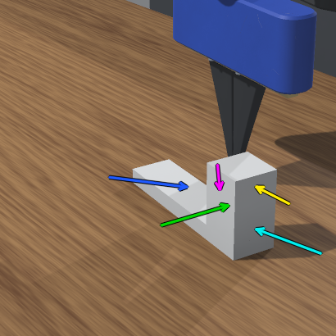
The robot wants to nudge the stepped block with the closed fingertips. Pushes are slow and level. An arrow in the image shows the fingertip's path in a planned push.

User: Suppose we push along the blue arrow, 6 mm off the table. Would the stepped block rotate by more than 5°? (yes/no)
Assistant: yes
